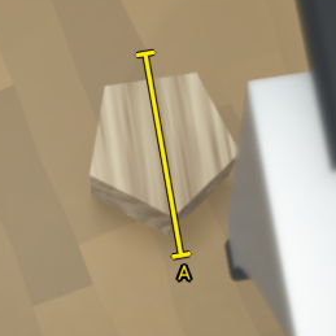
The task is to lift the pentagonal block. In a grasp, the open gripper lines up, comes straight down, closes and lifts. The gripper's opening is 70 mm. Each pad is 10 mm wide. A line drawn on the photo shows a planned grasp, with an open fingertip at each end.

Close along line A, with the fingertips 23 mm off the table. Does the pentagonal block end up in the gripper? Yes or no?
Yes
